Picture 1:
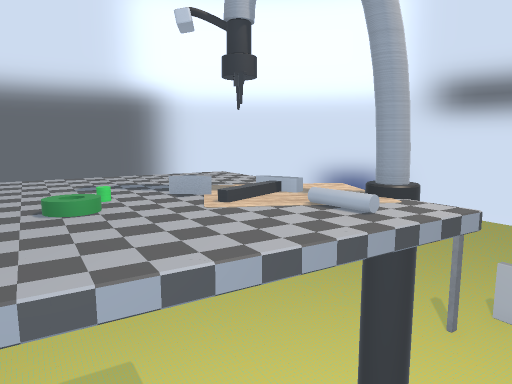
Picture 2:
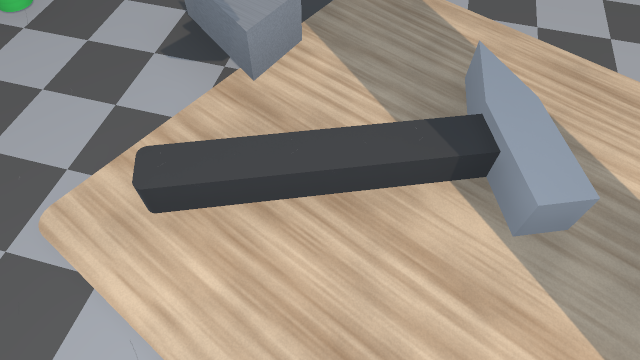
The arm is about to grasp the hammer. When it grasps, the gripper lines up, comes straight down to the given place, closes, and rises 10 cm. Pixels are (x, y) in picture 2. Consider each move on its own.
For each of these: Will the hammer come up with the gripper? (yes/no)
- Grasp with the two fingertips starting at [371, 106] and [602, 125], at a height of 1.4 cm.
yes
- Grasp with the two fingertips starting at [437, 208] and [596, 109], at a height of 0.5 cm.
yes
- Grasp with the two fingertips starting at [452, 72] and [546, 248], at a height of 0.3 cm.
yes
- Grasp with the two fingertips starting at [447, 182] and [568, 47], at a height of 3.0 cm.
no
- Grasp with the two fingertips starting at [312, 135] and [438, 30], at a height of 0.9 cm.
no
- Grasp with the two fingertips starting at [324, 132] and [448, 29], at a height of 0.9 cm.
no
